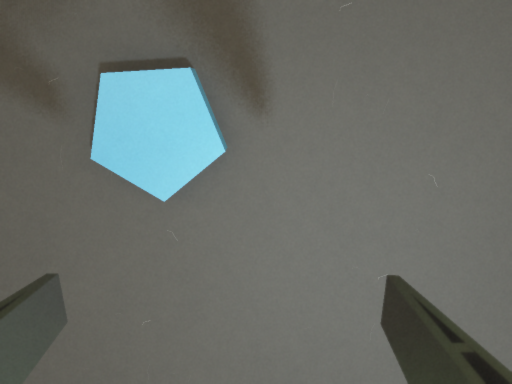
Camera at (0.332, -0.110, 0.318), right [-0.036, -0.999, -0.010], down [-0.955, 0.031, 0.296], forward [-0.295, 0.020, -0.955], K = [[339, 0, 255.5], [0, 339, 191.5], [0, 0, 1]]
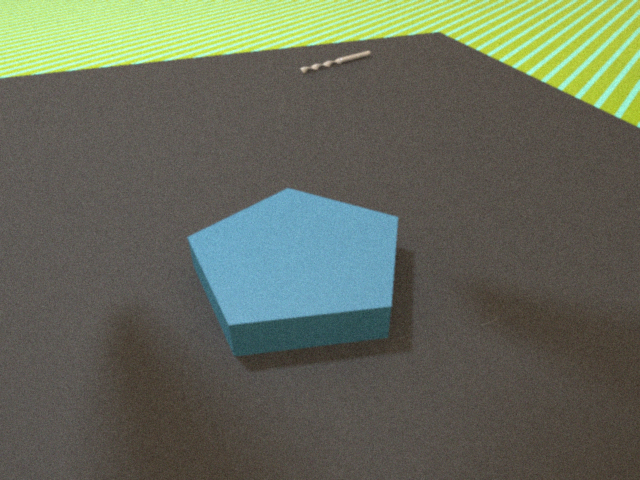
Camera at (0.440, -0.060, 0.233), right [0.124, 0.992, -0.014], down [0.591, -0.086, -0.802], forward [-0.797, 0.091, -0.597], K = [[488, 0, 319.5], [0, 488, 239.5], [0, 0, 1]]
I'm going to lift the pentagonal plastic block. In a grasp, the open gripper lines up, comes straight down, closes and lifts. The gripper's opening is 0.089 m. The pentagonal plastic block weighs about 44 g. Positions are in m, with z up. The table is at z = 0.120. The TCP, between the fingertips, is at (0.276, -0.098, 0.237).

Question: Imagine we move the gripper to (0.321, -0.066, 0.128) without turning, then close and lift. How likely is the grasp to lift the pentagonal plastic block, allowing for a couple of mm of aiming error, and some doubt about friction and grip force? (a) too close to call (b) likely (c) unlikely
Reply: a
